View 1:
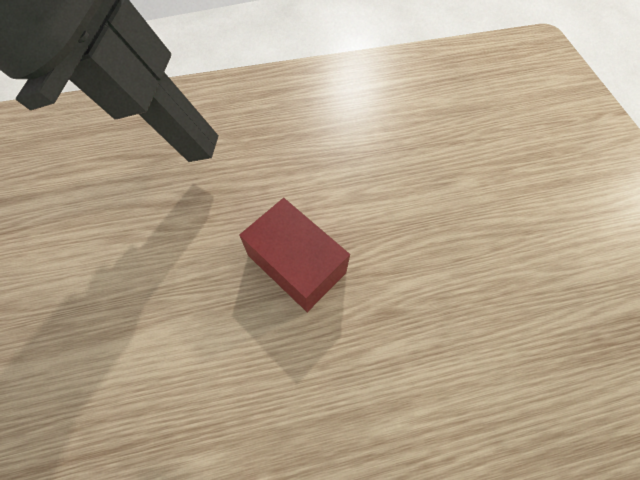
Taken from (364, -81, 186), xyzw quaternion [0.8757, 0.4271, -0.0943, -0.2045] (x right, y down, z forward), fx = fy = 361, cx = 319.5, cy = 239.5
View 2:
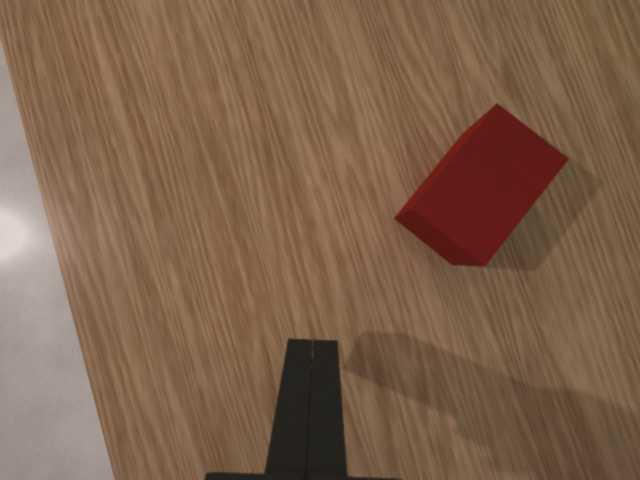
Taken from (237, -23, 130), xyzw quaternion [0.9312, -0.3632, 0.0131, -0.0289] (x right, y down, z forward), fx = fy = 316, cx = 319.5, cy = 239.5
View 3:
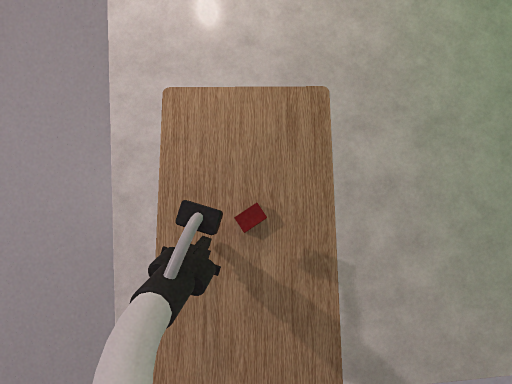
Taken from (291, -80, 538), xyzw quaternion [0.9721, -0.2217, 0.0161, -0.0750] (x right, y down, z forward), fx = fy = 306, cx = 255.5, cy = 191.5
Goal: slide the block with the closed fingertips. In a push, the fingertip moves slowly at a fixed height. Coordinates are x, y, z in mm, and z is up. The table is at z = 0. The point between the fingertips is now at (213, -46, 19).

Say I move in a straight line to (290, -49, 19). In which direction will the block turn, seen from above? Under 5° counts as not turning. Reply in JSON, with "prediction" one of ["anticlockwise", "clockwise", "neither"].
{"prediction": "anticlockwise"}

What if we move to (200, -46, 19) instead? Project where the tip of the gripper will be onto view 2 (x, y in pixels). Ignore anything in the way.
(285, 384)

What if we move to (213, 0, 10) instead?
(230, 260)

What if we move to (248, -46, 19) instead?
(386, 289)

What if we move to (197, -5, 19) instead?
(198, 299)

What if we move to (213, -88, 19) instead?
(396, 452)
